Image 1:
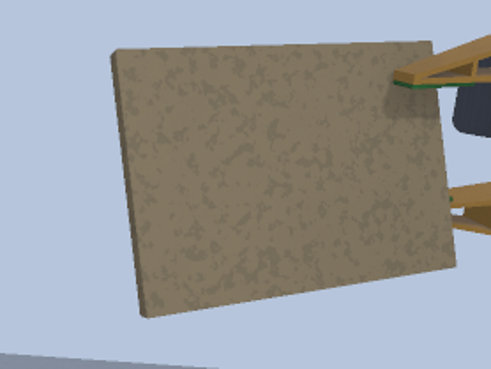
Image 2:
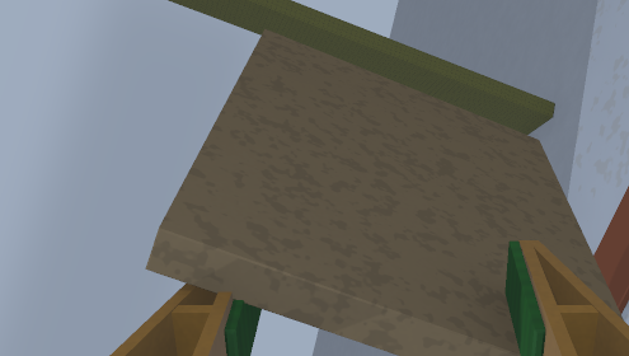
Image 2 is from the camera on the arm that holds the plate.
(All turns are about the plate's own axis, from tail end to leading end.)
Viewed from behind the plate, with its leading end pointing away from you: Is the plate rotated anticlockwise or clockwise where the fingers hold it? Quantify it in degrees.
clockwise, 23°

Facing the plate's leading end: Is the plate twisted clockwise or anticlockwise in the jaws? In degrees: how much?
anticlockwise, 23°
